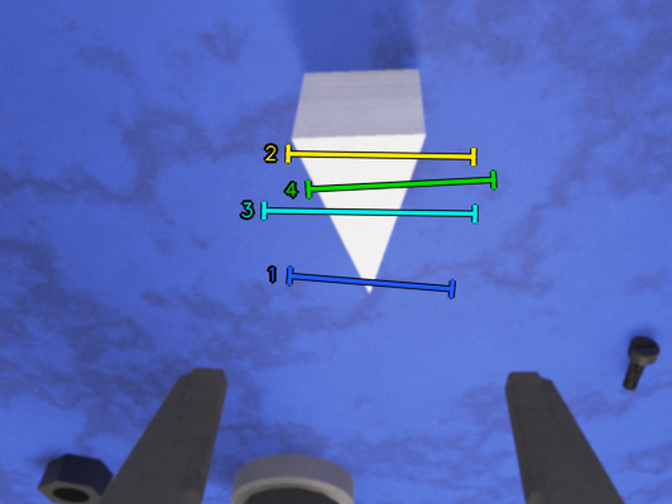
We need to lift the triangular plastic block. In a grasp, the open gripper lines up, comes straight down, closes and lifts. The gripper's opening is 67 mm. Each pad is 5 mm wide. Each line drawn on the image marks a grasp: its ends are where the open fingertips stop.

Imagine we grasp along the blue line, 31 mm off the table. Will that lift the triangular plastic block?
No.
